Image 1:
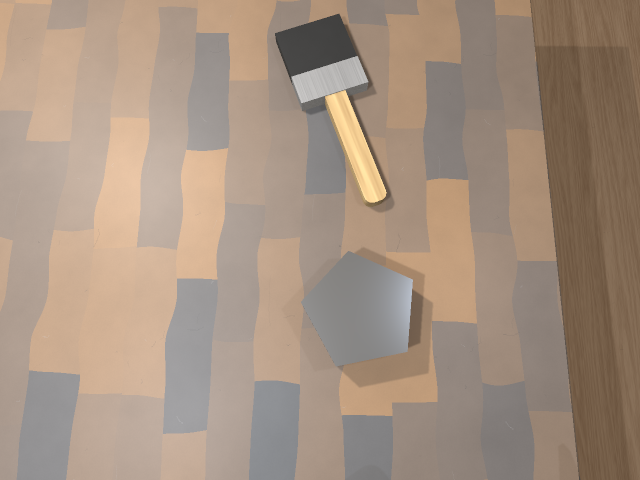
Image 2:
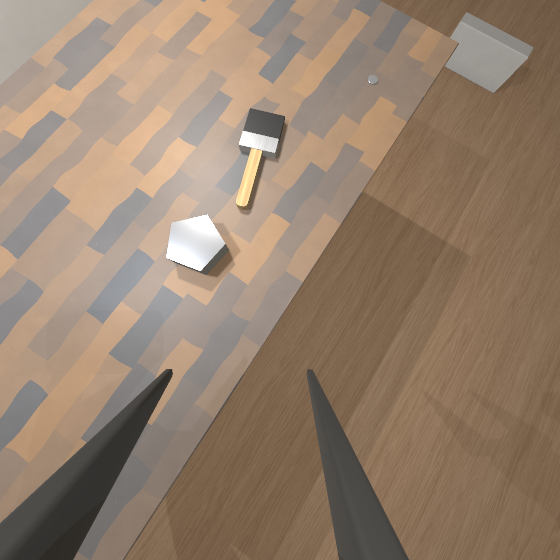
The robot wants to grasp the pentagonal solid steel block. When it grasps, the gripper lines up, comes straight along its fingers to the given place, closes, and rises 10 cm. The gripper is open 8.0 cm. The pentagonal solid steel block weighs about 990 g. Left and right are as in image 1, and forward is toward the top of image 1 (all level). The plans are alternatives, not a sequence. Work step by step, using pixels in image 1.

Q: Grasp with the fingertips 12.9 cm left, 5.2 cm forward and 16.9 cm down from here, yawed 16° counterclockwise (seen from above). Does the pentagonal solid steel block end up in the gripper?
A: Open fingertips: (351, 375) and (422, 290)
Their height above the table: 1.9 cm
Way in: clear.
The fingers overlap it by 1.2 cm from their tips.
They meet a corner or a slope.
That's too steep for friction to hold.
Answer: No.

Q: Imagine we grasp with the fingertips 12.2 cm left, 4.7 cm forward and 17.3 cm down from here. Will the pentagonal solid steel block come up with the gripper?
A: Open fingertips: (350, 369) and (442, 309)
Their height above the table: 1.6 cm
Way in: clear.
The fingers overlap it by 1.6 cm from their tips.
They meet a corner or a slope.
That's too steep for friction to hold.
Answer: No
